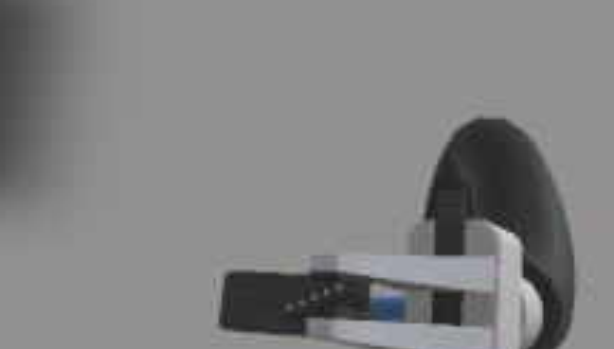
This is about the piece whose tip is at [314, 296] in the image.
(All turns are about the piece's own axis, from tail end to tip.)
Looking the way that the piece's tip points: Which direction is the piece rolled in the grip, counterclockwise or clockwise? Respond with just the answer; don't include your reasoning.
clockwise
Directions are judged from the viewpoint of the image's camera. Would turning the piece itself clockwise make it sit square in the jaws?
yes
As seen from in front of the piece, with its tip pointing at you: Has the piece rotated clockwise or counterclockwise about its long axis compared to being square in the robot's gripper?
counterclockwise
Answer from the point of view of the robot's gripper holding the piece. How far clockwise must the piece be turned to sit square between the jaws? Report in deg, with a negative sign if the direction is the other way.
-25
